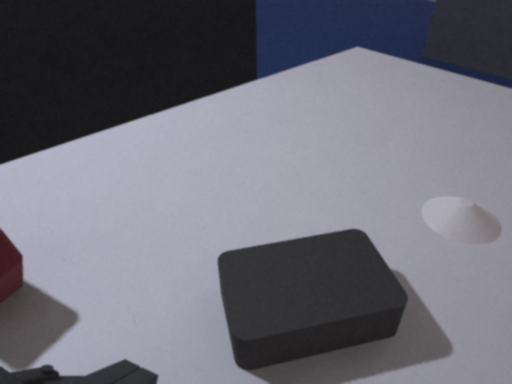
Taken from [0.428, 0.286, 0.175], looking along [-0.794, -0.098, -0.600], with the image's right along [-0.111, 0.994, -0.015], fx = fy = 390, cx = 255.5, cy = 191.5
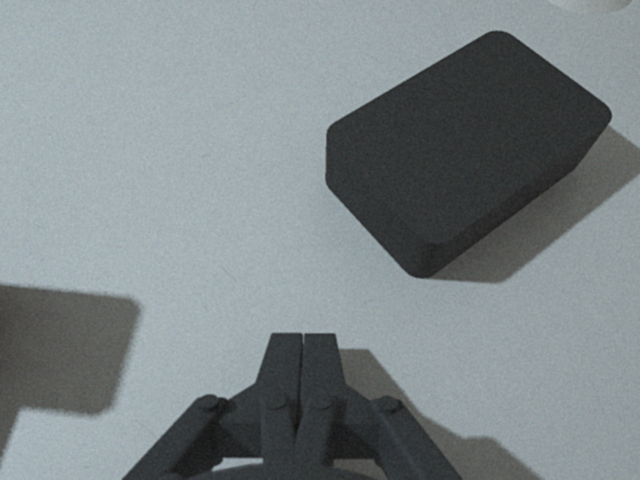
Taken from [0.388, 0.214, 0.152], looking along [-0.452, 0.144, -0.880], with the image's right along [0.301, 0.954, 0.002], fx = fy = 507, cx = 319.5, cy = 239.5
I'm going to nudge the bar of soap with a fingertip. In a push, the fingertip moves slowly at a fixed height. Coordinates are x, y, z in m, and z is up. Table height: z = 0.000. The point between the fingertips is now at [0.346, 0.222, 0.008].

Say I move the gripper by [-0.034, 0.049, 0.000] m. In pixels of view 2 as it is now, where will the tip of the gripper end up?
[416, 210]

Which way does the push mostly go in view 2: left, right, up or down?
up

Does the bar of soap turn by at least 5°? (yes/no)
no

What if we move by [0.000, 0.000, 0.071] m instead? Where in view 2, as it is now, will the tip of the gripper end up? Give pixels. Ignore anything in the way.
[292, 226]
